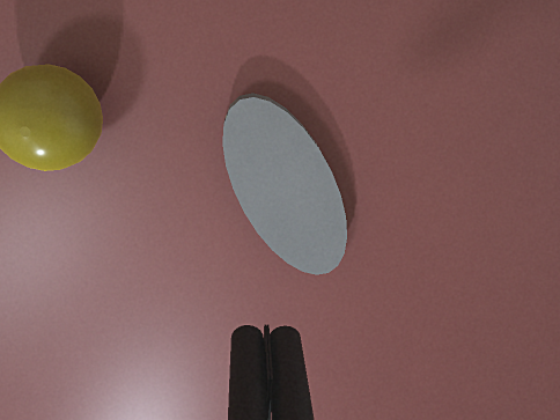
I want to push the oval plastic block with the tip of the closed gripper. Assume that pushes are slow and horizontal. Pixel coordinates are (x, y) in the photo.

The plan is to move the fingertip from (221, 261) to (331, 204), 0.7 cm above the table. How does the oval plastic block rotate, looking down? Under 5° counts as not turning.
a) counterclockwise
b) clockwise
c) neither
a
